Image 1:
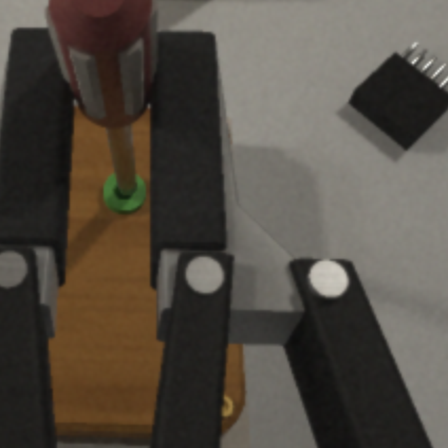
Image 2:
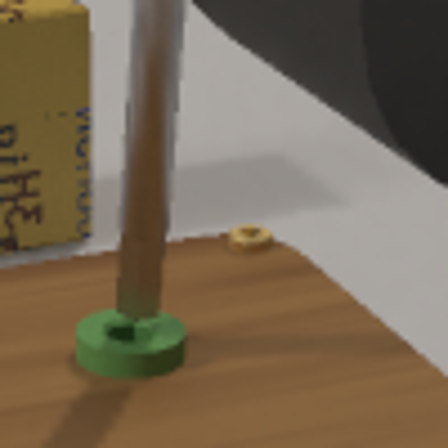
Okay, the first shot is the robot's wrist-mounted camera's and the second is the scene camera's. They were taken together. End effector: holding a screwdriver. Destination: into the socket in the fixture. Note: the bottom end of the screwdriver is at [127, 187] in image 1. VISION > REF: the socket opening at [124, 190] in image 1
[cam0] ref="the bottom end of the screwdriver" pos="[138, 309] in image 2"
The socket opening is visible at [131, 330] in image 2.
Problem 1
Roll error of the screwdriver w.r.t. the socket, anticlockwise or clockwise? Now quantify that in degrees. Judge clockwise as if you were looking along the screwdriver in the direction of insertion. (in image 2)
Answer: Hard to tell from this view: somewhere between 22° clockwise and 6° anticlockwise. I'd look again from closer, or from another side.

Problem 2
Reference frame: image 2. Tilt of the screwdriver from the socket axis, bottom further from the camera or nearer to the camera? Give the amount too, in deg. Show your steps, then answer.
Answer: If it were straight, the screwdriver would be seen about 66° from end-on
It's seen about 53° from end-on
Its upper end leans 66 - 53 = 13° nearer to the camera, so its bottom points further from the camera
=> Further, 13°

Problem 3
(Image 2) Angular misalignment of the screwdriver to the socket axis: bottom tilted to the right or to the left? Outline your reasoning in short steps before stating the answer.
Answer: Bottom at [138, 309]
30 mm back along its center line: [156, 50]
If it were straight, that would be at [139, 17]
The difference has a component of 16.9 px to the right
At about 10.83 px/mm, that's 16.9 / 10.83 = 1.6 mm
Its upper end leans asin(1.6 / 30) = 3° that way, so its bottom points to the left
=> Left

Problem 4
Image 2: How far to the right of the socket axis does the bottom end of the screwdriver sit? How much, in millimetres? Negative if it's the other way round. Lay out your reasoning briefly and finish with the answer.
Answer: Bottom at [138, 309], socket at [131, 330]
Gap along the axis ≈ 2.2 mm
Pushed straight in, it lands at [138, 329]
Its miss has a component of 7.1 px to the right
Scale that way ≈ 10.25 px/mm
Offset = 7.1 / 10.25 = 0.7 mm
=> 0.7
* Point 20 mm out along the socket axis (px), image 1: [126, 155]
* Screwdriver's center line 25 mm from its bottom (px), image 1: [124, 166]
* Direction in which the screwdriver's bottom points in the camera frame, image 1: [0.06, 0.34, 0.94]
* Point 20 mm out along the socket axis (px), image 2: [131, 139]
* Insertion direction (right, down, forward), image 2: [-0.05, 0.89, 0.46]
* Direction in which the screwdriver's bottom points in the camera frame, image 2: [-0.12, 0.76, 0.64]
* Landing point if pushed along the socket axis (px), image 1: [127, 191]
